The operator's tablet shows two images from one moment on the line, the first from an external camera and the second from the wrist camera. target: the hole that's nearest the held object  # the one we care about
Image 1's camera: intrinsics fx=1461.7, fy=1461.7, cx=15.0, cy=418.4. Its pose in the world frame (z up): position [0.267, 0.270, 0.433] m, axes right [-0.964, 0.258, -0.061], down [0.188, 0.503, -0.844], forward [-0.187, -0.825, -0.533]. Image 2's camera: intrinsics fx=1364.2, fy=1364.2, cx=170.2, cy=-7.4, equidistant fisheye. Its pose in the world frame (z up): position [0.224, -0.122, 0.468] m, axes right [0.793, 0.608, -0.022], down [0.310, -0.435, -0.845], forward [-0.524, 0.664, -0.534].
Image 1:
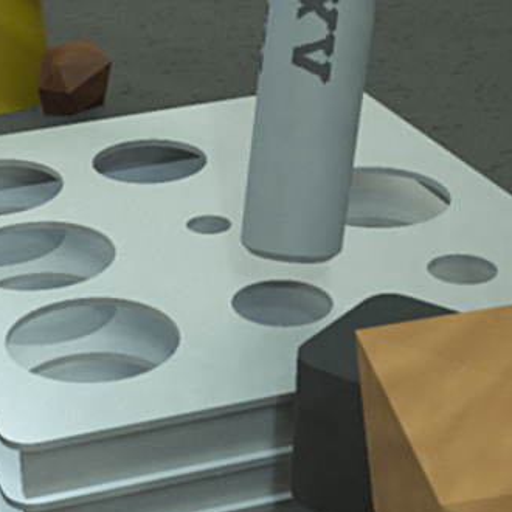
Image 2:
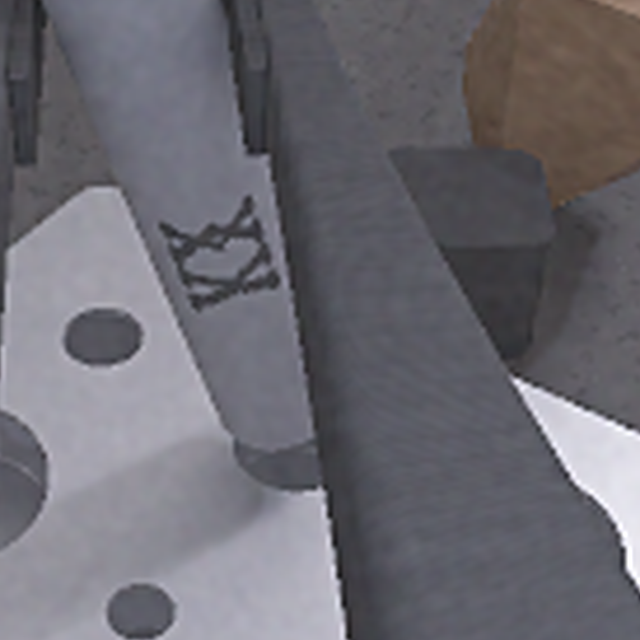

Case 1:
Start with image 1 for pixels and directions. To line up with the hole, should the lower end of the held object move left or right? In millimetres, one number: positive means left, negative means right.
1

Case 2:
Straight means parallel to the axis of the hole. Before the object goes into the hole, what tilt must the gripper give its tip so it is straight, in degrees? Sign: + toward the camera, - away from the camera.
-14.3°

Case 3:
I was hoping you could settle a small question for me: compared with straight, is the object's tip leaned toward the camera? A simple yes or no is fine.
Yes

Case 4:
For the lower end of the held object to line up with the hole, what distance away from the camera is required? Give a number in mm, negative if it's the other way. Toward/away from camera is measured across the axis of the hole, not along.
-2

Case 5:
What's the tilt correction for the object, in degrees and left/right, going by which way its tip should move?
4.5° right

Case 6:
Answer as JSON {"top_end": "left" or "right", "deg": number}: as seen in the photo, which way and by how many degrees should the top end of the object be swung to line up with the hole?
{"top_end": "left", "deg": 4.5}
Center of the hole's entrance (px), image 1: x=282, y=302
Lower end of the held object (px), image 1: x=289, y=254
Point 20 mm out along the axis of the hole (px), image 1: x=285, y=218
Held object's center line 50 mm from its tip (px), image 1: x=319, y=14
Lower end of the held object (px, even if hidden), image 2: x=283, y=403
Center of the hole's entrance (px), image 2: x=296, y=442
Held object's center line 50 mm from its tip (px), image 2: x=206, y=198
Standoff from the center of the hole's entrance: 11 mm
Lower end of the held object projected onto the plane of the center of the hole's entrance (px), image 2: x=280, y=442
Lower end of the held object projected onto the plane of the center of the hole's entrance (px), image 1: x=287, y=297
